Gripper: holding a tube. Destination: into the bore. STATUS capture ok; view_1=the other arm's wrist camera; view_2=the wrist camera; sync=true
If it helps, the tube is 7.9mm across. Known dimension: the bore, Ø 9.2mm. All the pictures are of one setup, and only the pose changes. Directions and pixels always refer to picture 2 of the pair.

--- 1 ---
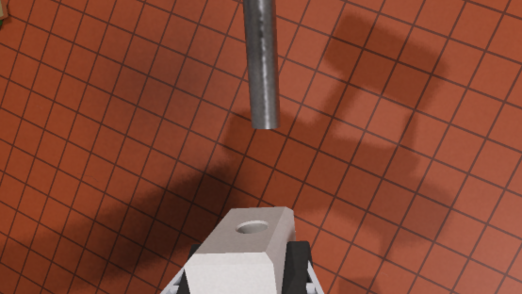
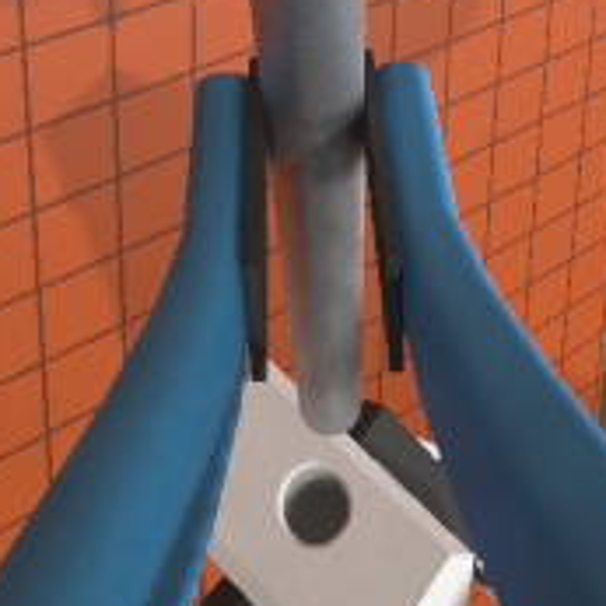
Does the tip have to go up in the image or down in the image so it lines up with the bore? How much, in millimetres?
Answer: down, 6 mm
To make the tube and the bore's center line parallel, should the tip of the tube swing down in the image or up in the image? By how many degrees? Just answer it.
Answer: up, 2°
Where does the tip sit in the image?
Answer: [330, 400]
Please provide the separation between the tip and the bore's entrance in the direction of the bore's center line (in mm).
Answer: 29 mm

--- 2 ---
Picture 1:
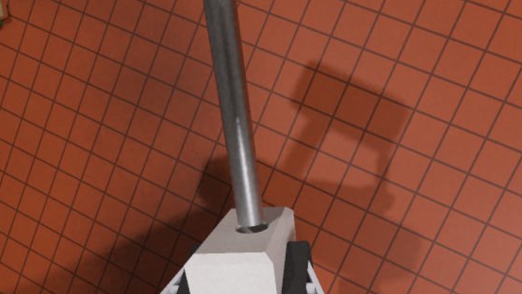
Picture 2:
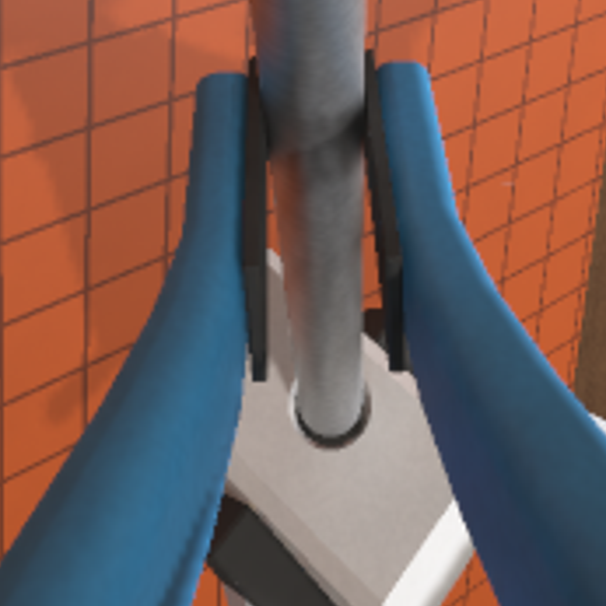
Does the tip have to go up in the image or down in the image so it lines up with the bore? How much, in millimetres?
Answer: 0 mm
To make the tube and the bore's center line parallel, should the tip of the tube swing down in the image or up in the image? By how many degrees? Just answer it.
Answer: 0°
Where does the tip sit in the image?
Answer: [330, 400]
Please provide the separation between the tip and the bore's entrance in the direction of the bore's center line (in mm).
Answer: 2 mm

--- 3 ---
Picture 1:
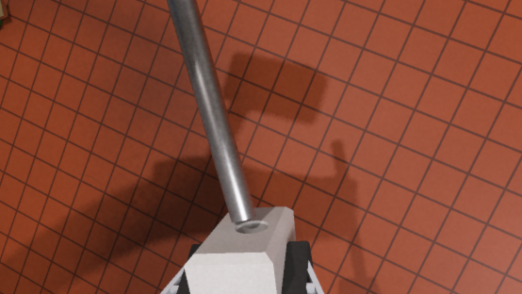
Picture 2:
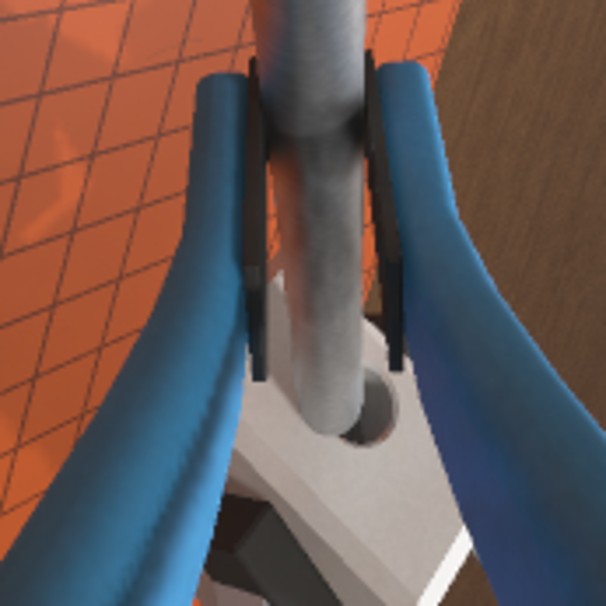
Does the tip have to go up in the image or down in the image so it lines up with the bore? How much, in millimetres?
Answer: up, 1 mm
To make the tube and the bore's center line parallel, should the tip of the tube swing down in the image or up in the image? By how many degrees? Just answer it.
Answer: down, 2°
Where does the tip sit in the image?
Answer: [330, 400]
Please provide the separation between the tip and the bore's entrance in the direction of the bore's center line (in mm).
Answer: 2 mm

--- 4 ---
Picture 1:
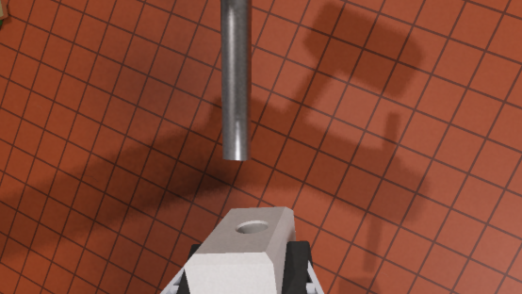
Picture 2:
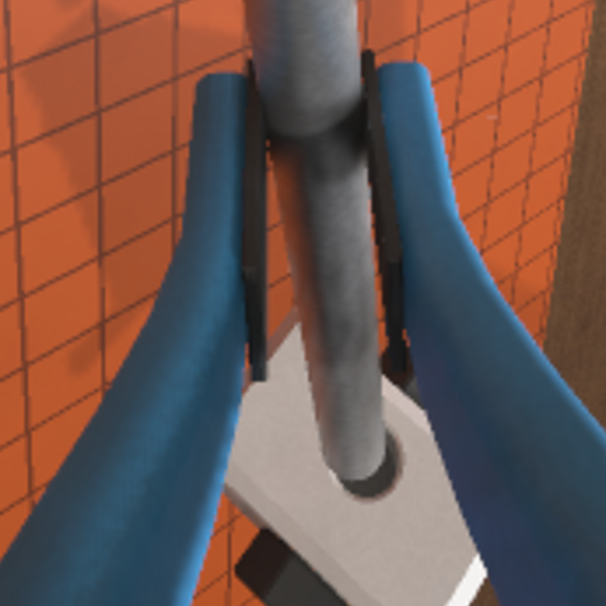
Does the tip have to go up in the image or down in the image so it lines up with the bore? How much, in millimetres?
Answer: up, 1 mm
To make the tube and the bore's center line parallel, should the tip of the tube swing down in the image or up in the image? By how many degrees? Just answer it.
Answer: up, 10°
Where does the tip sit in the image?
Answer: [353, 443]
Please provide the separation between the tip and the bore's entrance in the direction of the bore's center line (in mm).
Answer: 20 mm

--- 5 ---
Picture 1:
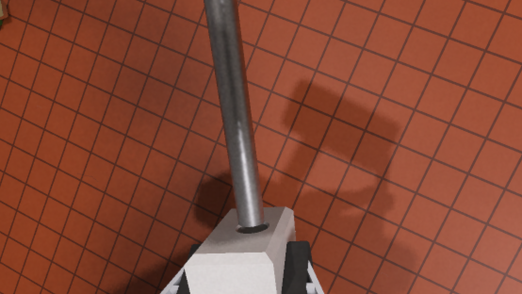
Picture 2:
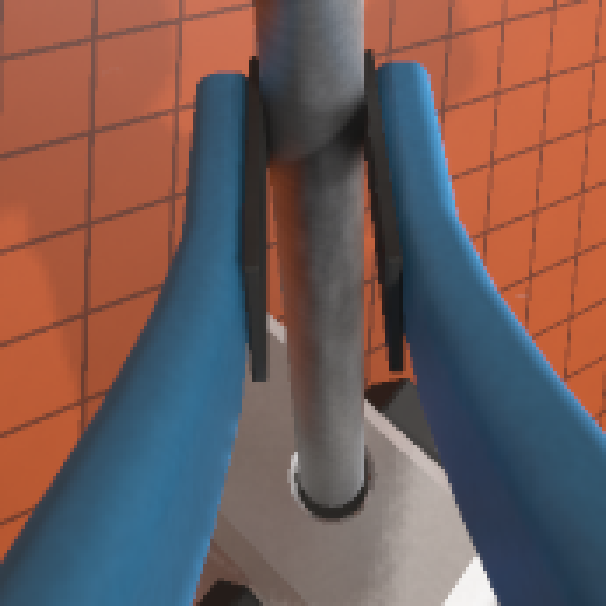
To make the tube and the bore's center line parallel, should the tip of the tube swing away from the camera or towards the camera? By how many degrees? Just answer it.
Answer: 0°
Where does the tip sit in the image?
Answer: [331, 469]
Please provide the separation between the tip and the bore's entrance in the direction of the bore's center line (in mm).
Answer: 2 mm
